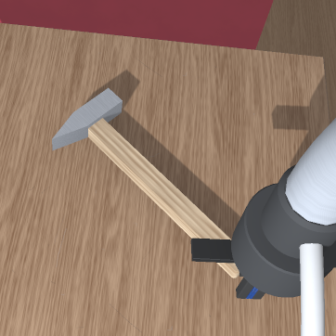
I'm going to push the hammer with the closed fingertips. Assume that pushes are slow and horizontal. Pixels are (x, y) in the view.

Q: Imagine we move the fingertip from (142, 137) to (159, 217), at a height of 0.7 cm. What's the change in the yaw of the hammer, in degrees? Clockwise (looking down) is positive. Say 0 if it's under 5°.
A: 19
